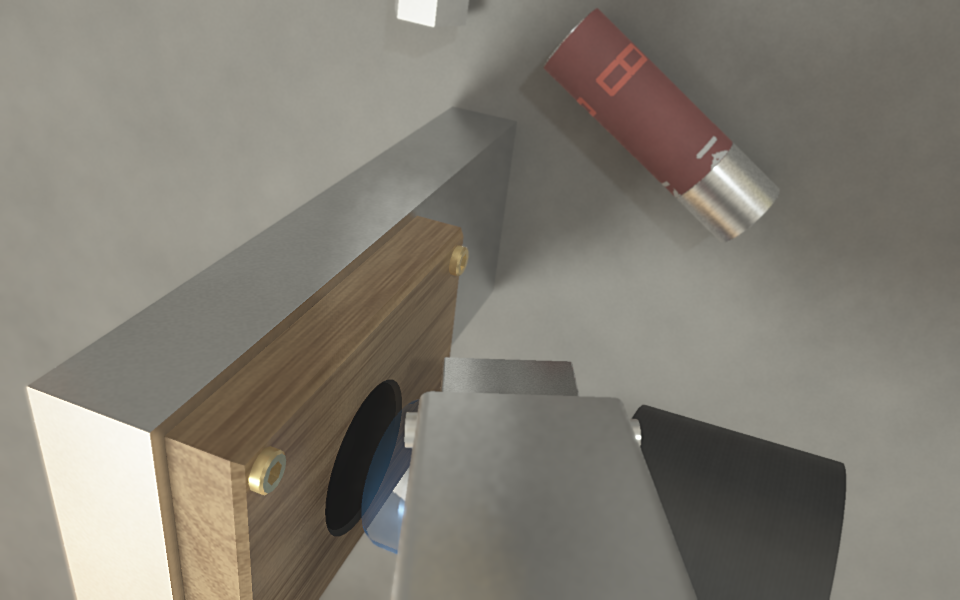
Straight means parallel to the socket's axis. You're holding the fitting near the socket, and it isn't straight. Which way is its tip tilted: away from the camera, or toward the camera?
away
